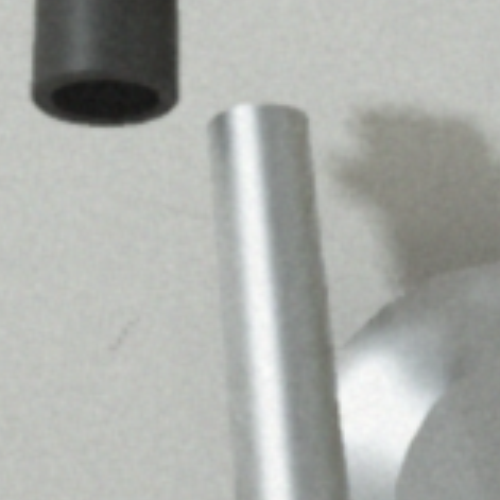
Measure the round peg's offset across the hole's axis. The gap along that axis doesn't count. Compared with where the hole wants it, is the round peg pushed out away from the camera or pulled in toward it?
Pushed out
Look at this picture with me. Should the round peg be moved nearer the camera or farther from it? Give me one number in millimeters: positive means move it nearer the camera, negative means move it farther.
+5 mm
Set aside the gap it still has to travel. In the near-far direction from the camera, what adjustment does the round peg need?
Move it nearer the camera.
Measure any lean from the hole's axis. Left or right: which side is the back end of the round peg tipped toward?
Right
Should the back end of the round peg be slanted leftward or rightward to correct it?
It should be slanted leftward.
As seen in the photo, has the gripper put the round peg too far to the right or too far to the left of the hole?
It has put it too far to the right.
